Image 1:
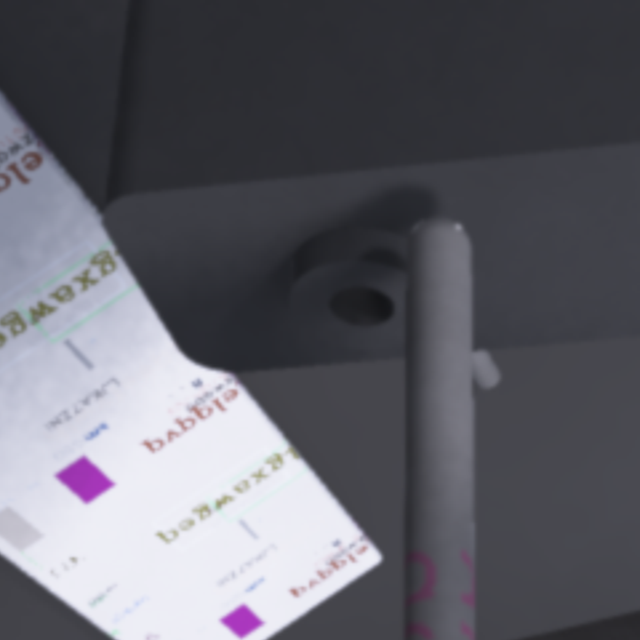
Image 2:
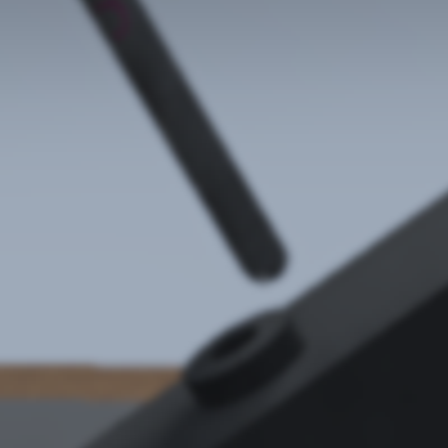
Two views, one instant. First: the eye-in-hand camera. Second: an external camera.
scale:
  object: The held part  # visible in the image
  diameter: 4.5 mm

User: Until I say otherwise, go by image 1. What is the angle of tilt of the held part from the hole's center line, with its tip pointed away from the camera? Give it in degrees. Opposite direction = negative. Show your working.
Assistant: If it were straight, the held part would be seen about 51° from end-on
It's seen about 52° from end-on
Its back end leans 52 - 51 = 1° further from the camera, so its tip points nearer to the camera
So: -1
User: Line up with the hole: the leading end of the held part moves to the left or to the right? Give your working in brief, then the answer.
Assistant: Tip at [438, 224], hole at [362, 306]
Gap along the axis ≈ 0.2 mm
Pushed straight in, it lands at [438, 222]
Its miss has a component of 73.4 px to the right
Scale that way ≈ 13.9 px/mm
Offset = 73.4 / 13.9 = 5.3 mm
So: left
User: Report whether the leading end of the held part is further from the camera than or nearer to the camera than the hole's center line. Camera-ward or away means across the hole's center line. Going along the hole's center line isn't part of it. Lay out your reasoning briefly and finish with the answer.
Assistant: Image 1: tip at [438, 224], hole at [362, 306]
Image 2: tip at [275, 279], hole at [234, 344]
Let g be the gap along the axis, d the offset away from image 1's camera, and s the offset to the right in image 1
s ≈ 5.3 mm
In image 1 it looks -6.0 mm out along the axis: 0.81 g + 0.59 d - 0.01 s = -6.0
In image 2 it looks 2.9 mm out along the axis: 0.96 g - 0.28 d - 0.02 s = 2.9
Solving: g = 0.1 mm, d = -10.3 mm
So: nearer
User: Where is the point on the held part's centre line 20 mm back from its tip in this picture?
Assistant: [439, 475]
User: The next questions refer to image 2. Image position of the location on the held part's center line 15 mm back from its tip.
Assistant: [192, 138]
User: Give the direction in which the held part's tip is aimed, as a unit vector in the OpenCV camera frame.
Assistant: [0.53, 0.78, 0.33]
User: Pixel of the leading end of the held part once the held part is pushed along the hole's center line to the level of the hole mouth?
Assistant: [276, 280]
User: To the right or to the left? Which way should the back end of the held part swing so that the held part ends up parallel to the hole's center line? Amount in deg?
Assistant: 1° left
